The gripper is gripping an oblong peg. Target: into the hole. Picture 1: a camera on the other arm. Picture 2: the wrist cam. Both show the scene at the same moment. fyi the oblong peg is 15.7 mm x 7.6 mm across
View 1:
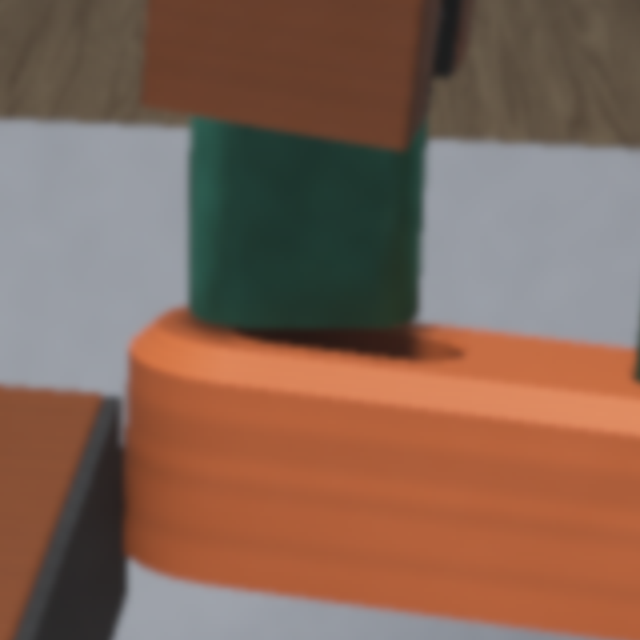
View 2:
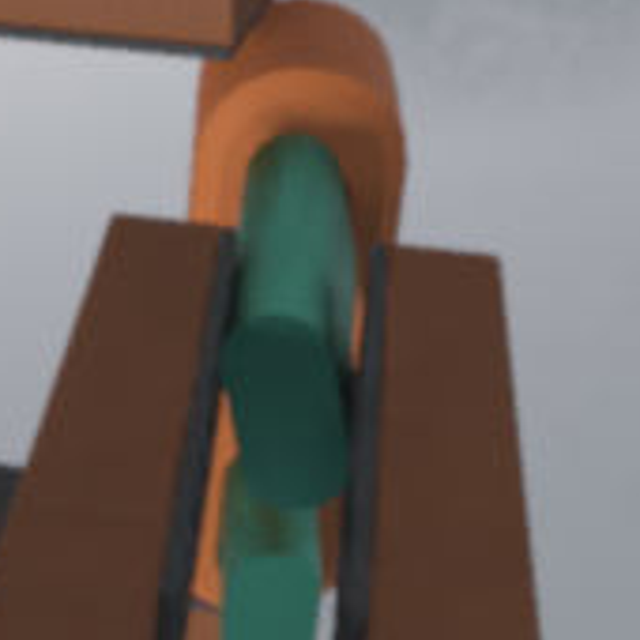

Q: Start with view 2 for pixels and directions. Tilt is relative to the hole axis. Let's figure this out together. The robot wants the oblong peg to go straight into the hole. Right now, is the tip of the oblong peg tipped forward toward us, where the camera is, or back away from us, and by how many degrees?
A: Back away from us, 2 degrees.
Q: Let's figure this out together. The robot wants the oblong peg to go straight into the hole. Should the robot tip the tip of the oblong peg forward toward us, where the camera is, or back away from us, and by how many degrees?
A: Forward toward us, 2 degrees.
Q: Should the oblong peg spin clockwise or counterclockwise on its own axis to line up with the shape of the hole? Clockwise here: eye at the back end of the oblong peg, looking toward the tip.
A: clockwise
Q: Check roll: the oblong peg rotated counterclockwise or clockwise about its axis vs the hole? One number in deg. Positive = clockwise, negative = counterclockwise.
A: -14
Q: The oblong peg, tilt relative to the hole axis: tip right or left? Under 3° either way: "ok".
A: right
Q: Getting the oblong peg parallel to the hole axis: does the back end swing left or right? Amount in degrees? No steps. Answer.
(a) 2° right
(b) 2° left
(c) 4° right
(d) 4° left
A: c
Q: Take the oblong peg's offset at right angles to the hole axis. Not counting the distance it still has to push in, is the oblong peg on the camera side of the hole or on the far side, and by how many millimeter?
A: On the camera side, 3.1 mm.
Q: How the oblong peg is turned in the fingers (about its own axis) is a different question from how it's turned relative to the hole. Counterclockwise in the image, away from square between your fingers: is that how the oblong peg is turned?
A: Yes
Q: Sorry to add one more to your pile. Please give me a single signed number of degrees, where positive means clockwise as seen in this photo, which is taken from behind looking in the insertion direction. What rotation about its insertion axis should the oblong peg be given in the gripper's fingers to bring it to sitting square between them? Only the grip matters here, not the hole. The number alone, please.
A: 15
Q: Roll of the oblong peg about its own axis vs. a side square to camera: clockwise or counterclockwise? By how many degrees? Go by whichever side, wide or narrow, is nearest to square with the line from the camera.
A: counterclockwise, 13°
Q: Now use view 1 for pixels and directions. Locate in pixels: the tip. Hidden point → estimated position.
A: [304, 309]
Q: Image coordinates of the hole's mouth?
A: [348, 337]
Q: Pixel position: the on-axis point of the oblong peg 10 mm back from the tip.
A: [308, 165]
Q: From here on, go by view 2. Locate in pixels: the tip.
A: [301, 223]
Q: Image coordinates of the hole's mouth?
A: [296, 248]
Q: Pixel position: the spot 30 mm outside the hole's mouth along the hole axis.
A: [312, 466]
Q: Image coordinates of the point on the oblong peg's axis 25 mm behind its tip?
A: [288, 388]
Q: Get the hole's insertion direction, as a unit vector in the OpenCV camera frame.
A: [0.01, -0.53, 0.85]
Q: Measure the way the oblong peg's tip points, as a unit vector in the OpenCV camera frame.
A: [0.08, -0.50, 0.86]
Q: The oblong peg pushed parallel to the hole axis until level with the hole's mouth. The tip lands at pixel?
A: [300, 213]
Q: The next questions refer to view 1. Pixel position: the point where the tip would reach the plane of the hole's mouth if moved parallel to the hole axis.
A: [302, 331]
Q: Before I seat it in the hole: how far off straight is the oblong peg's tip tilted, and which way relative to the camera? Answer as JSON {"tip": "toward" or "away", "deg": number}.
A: {"tip": "away", "deg": 4}
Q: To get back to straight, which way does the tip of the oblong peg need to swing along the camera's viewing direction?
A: Toward the camera
